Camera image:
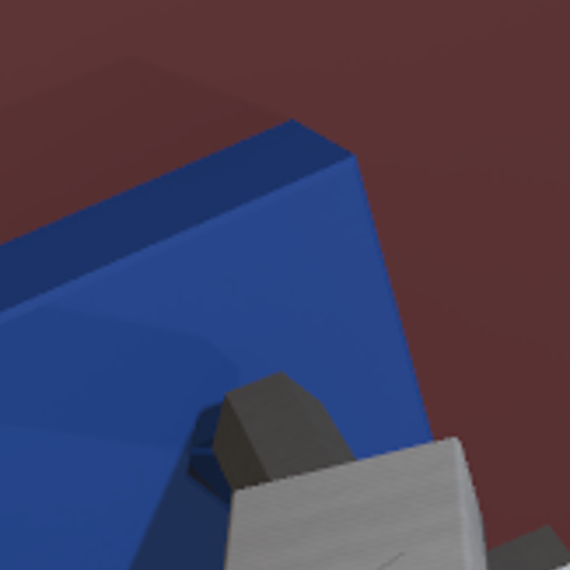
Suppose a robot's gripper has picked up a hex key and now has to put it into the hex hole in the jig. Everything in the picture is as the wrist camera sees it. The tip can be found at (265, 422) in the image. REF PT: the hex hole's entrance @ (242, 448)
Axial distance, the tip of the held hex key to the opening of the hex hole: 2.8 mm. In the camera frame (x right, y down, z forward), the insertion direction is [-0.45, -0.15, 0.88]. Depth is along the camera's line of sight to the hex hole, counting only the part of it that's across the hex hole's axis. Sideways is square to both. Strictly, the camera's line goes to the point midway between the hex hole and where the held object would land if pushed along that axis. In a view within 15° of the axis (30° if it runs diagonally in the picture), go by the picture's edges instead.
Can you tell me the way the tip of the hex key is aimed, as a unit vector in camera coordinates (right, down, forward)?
[-0.29, -0.21, 0.93]
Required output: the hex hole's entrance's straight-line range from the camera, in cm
14.7 cm
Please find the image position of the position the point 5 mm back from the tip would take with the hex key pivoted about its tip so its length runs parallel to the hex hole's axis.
(295, 449)
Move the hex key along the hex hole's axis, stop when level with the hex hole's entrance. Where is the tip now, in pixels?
(250, 408)
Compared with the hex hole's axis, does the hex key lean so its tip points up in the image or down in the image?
up
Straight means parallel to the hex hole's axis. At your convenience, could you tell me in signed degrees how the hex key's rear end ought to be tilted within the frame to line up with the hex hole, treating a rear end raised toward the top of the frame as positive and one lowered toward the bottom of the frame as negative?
+9°
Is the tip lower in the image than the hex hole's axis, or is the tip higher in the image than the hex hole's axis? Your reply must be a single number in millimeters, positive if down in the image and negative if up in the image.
-2.4
